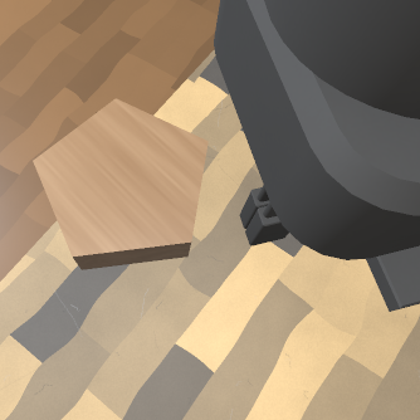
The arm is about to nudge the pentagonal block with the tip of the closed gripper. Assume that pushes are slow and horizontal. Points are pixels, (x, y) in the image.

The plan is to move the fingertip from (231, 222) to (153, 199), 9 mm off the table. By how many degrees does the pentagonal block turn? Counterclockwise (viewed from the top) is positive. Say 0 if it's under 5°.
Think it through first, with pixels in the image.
In the image, it goes mostly left.
The center of mass is at (126, 187).
The push's line passes through the center of mass.
Pushing left, through the center of mass, slides it with almost no turn.
Answer: 0
